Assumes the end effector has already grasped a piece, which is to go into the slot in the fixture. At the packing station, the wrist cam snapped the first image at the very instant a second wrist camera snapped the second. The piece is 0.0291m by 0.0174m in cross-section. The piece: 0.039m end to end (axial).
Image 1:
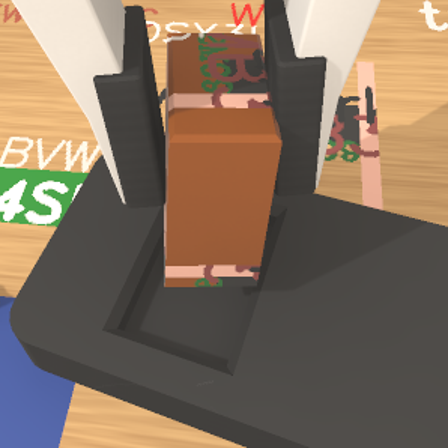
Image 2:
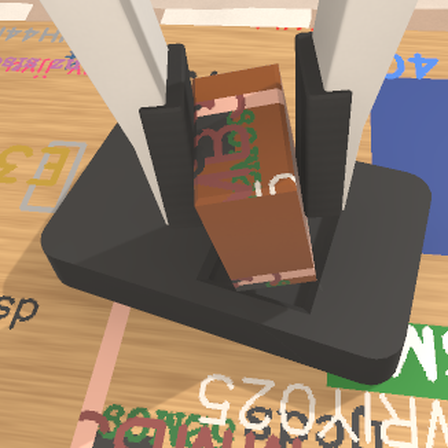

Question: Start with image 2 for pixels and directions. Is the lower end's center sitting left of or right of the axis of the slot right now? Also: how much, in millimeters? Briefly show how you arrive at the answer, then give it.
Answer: Lower end at x=270, y=227, slot at x=277, y=227
Gap along the axis ≈ 6.7 mm
Pushed straight in, it lands at x=271, y=243
Its miss has a component of 7.0 px left
Scale that way ≈ 4.15 px/mm
Offset = 7.0 / 4.15 = 1.7 mm
Answer: left, 1.7 mm
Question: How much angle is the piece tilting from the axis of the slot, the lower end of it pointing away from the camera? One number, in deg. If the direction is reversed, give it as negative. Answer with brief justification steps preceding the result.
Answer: Lower end at x=270, y=227
30 mm back along its center line: x=247, y=155
If it were straight, that would be at x=265, y=139
The difference has a component of 13.5 px toward the camera
At about 3.83 px/mm, that's 13.5 / 3.83 = 3.5 mm
Its top leans asin(3.5 / 30) = 7° that way, so its lower end points away from the camera
Answer: 7
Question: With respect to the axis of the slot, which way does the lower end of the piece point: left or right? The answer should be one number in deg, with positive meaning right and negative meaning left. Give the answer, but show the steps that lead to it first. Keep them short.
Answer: Lower end at x=270, y=227
30 mm back along its center line: x=247, y=155
If it were straight, that would be at x=265, y=139
The difference has a component of 18.6 px left
At about 5.15 px/mm, that's 18.6 / 5.15 = 3.6 mm
Its top leans asin(3.6 / 30) = 7° that way, so its lower end points right
Answer: 7
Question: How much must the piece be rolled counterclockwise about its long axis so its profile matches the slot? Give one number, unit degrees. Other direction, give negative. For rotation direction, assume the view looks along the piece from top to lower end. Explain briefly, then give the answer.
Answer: Across its lower end, its midline runs from x=237, y=232 to x=303, y=222
Matched to the slot, that would run from x=239, y=220 to x=302, y=235
So it's rolled about 23° counterclockwise
Answer: -23
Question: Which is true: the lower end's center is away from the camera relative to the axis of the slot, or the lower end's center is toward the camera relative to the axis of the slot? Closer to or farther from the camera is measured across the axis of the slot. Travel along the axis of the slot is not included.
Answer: toward
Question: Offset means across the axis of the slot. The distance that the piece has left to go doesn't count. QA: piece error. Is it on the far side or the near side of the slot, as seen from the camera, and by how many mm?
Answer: Near side, 4.6 mm
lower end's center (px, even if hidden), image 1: x=206, y=228
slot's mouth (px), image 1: x=200, y=264
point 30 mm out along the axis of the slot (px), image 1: x=188, y=179
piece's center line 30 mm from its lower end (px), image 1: x=215, y=120
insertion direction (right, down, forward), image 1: [0.08, 0.70, 0.71]
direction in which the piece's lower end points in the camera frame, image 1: [-0.04, 0.78, 0.63]
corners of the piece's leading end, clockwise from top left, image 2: x=233, y=182, x=296, y=172, x=312, y=278, x=241, y=288
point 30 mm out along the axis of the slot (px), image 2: x=274, y=145
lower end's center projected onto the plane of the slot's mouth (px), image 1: x=208, y=245
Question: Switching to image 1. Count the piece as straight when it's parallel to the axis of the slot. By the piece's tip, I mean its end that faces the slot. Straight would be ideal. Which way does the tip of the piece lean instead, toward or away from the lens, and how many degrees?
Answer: Toward the lens, 6°
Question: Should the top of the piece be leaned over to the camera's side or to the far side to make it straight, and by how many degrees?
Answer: To the camera's side, 6 degrees.
